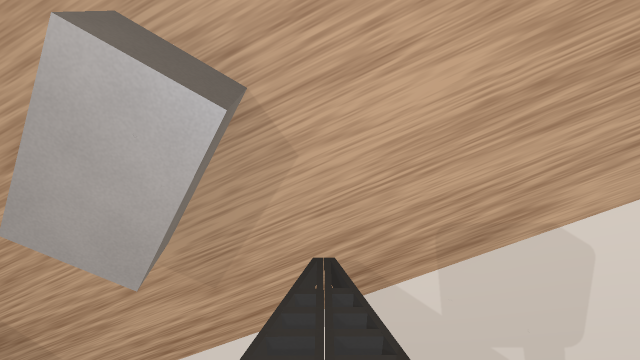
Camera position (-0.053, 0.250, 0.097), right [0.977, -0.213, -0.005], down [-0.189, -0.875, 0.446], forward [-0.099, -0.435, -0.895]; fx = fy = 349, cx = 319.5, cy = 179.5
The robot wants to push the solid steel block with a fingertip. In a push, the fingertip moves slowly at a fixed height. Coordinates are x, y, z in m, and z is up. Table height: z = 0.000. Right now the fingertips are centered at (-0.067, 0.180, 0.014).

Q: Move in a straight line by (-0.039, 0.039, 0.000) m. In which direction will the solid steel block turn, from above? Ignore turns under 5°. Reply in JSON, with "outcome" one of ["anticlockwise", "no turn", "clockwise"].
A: {"outcome": "no turn"}

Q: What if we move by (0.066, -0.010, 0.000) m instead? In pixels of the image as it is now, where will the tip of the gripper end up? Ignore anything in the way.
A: (546, 257)
